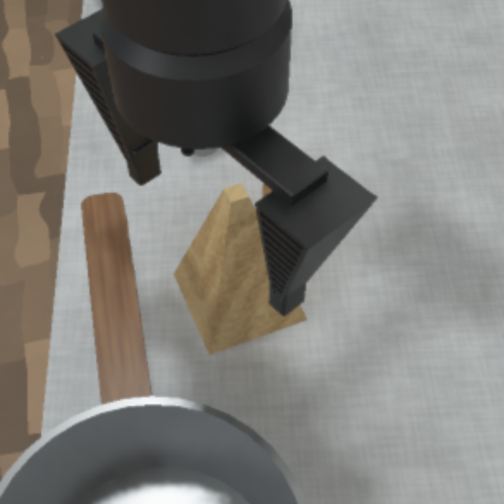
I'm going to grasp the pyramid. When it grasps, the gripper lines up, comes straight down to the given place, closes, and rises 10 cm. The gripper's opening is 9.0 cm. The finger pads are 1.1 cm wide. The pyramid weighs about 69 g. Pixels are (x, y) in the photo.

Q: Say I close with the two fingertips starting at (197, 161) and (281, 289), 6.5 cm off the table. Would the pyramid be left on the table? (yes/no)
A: no
